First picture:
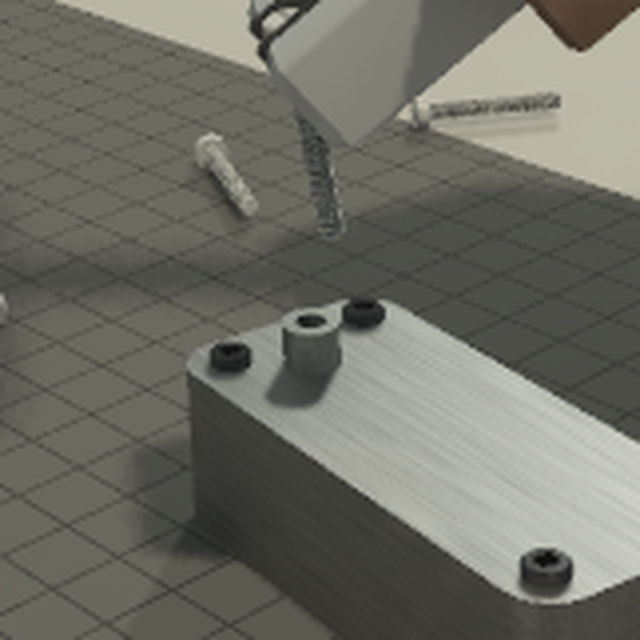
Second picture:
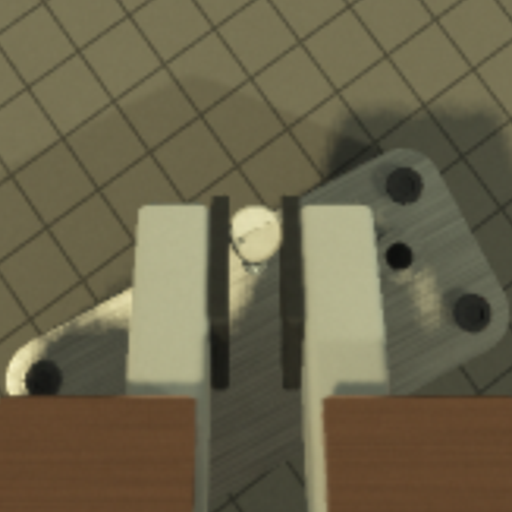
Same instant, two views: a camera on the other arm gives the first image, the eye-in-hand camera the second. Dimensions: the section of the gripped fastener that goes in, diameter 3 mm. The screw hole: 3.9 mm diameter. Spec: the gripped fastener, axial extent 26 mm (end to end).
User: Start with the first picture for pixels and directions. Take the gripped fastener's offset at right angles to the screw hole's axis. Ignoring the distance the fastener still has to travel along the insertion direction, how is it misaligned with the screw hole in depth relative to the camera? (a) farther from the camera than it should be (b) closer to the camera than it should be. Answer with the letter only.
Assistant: b
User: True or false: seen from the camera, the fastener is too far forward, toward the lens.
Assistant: True
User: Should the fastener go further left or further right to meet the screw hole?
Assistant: left
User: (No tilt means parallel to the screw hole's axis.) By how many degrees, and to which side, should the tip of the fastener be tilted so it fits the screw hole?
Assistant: 9° to the left
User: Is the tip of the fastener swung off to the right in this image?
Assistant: Yes.
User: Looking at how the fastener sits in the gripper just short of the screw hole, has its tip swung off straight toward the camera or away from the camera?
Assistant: Its tip has swung 2° away from the camera.
